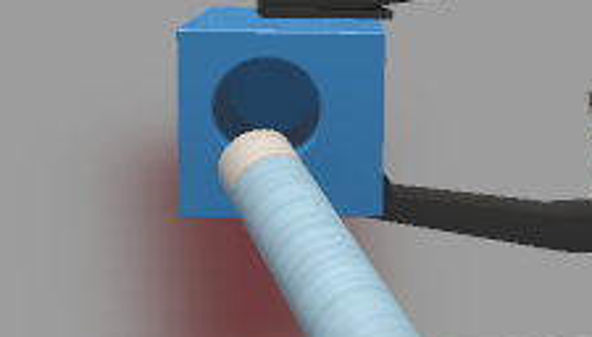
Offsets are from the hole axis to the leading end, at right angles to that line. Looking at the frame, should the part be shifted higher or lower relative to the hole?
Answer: Higher
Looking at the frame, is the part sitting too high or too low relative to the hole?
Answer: Too low
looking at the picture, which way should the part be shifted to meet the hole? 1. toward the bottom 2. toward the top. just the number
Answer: 2
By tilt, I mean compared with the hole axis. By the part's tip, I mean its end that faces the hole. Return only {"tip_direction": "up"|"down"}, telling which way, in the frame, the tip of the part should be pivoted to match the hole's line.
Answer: {"tip_direction": "down"}
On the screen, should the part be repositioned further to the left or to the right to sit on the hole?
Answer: It should be repositioned further to the right.
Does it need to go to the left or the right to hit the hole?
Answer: right
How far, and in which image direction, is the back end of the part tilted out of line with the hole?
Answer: 22° to the right
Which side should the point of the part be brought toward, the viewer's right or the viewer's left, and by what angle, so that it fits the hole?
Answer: The viewer's right, 22°
